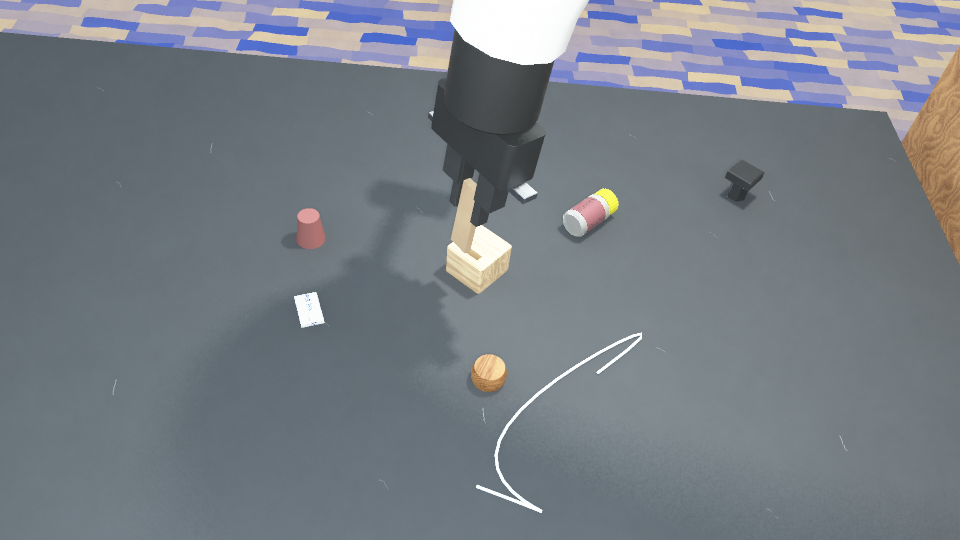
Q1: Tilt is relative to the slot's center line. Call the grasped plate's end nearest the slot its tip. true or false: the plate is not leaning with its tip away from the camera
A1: true
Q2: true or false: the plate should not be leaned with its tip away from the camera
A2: false
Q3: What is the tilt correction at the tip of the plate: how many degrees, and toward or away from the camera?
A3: 2° away from the camera
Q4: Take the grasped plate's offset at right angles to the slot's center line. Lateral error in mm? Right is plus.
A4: -10.0 mm
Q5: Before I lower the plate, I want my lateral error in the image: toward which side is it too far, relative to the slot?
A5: The left.
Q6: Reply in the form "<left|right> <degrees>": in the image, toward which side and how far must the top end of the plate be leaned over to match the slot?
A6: left 6
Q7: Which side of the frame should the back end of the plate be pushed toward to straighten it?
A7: Left
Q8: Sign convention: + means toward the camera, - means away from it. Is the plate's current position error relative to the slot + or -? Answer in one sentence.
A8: The error is +.
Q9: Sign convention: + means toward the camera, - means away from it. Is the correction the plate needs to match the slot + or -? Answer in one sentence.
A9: The correction is -.
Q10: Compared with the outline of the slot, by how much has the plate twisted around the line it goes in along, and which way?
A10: Clockwise, 9°.
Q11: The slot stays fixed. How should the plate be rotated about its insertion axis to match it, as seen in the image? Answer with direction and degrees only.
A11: counterclockwise 9 degrees
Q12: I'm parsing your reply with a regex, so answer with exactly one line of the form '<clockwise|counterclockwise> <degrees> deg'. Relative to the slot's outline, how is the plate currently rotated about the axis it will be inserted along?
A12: clockwise 9 deg
